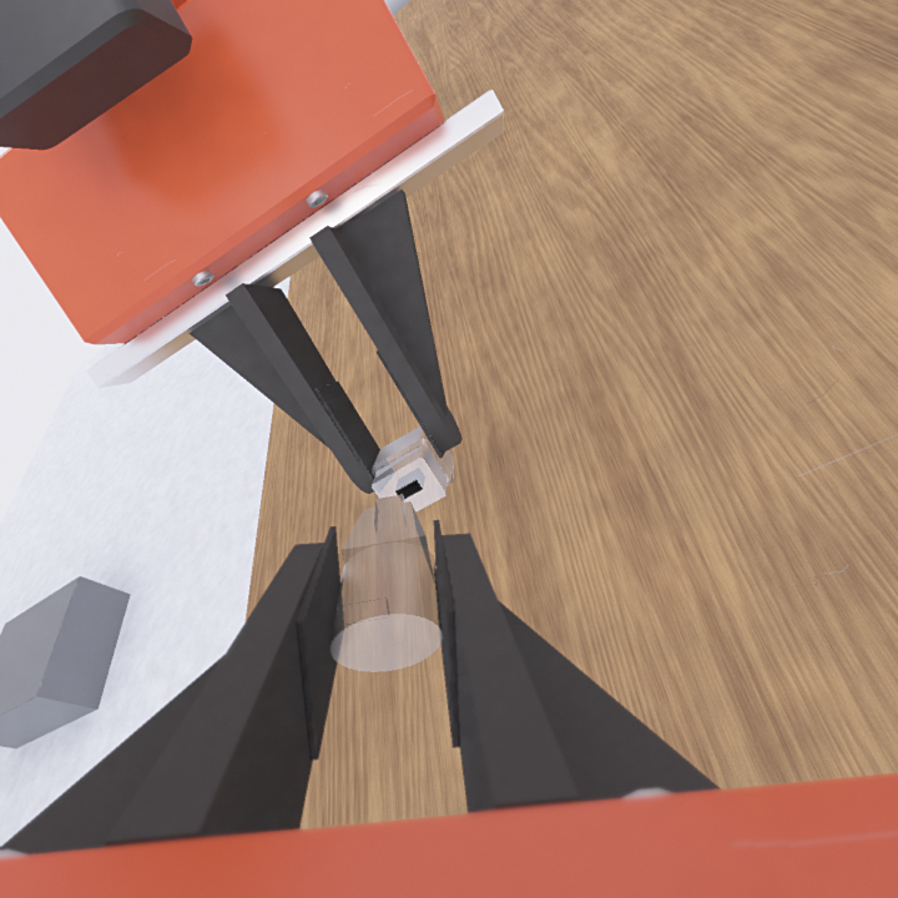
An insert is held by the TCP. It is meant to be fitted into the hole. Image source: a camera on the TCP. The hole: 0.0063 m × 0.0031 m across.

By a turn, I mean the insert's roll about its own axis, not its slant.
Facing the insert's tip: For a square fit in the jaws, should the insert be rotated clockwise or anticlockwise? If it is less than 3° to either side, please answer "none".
anticlockwise
